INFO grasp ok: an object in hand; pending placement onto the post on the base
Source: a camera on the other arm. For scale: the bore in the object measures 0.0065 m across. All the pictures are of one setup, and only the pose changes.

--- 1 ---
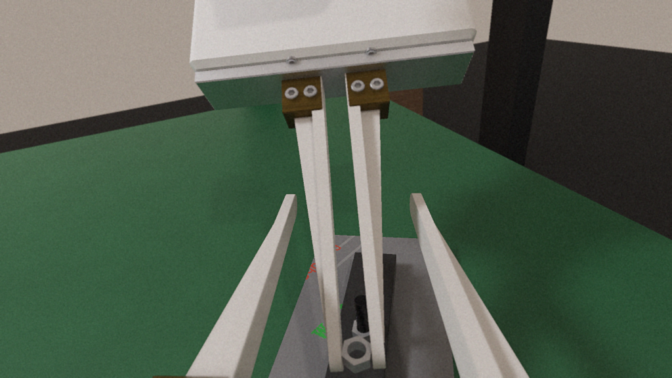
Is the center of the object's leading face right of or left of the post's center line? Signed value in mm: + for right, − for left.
-3.9
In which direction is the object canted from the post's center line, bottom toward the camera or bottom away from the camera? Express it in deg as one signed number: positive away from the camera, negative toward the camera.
+3

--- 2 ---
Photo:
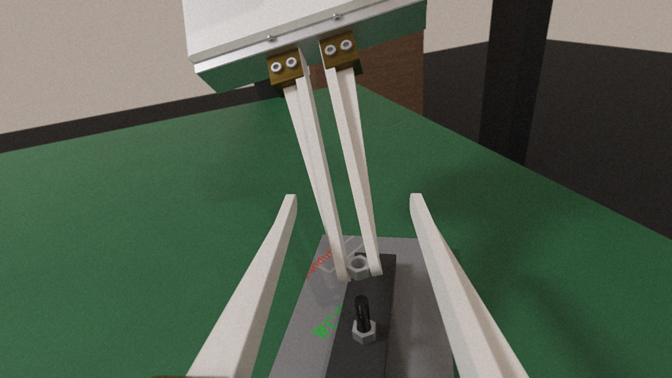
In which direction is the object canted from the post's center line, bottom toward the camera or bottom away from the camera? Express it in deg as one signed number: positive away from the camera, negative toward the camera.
0

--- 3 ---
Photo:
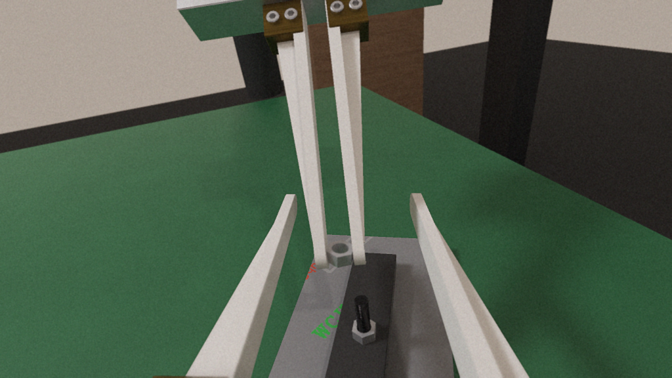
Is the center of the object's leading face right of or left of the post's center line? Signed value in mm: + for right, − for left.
-6.3
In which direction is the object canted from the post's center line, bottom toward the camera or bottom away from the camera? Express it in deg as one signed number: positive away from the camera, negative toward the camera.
-2

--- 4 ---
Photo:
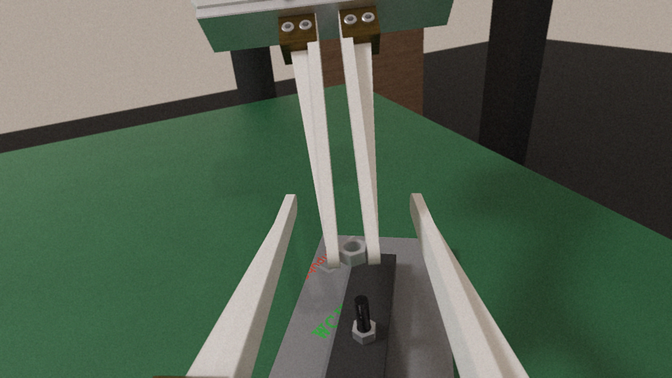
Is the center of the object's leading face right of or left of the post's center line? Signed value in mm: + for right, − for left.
-1.2
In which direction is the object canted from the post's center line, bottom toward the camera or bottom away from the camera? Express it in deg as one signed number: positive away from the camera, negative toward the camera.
-3

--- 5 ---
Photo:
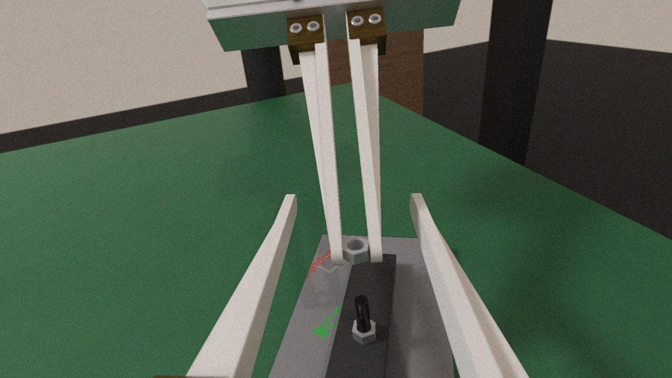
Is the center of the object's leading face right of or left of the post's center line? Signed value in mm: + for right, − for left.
0.0
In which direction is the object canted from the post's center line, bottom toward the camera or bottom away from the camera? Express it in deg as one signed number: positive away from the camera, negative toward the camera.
0

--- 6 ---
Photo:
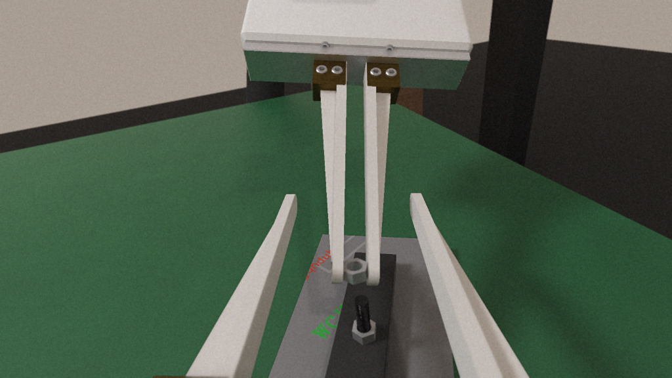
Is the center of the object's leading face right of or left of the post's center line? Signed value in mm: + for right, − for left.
-1.2
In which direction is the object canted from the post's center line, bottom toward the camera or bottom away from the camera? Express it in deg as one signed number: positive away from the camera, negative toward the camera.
-6
